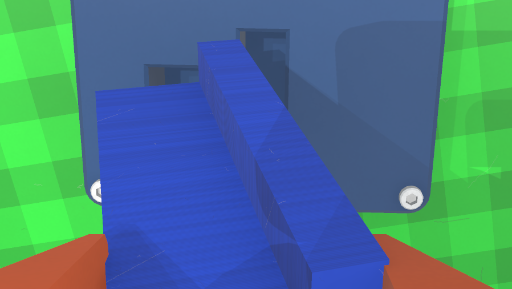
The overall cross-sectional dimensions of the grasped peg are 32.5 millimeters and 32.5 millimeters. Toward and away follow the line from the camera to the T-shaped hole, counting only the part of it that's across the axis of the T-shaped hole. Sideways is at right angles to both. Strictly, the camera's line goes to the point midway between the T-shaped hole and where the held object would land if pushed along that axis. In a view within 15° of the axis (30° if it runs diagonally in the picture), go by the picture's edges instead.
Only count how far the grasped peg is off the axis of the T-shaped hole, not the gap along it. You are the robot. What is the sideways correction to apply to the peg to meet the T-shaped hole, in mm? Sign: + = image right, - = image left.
+8 mm
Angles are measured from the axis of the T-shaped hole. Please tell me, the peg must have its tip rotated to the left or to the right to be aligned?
To the right.
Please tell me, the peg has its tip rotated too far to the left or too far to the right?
Too far to the left.
